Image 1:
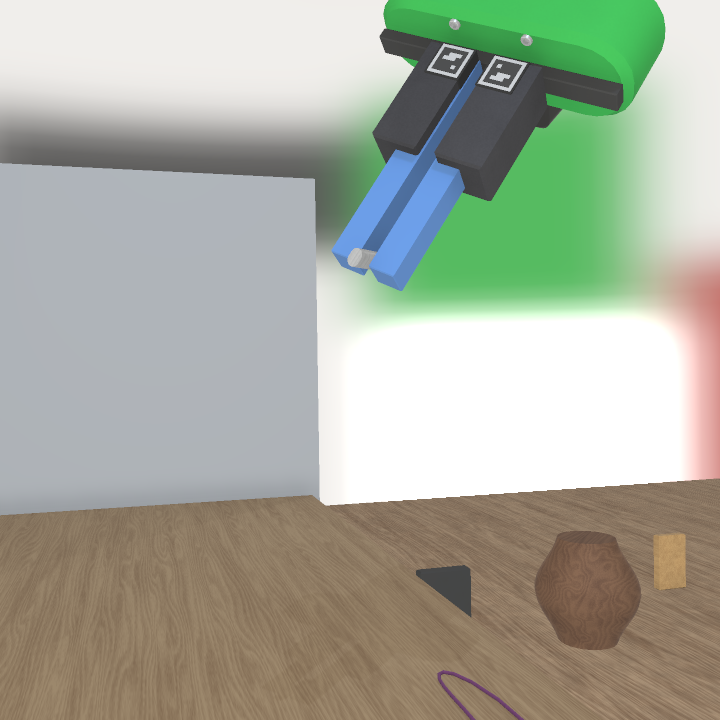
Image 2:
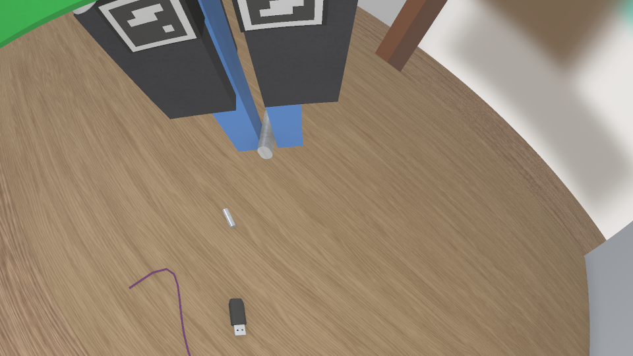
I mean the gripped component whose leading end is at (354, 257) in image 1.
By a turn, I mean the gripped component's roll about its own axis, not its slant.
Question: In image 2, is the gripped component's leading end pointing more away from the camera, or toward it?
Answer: Away
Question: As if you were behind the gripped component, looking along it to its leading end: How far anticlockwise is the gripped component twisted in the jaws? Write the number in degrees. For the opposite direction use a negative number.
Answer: 18
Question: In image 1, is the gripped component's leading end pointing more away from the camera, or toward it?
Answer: Toward
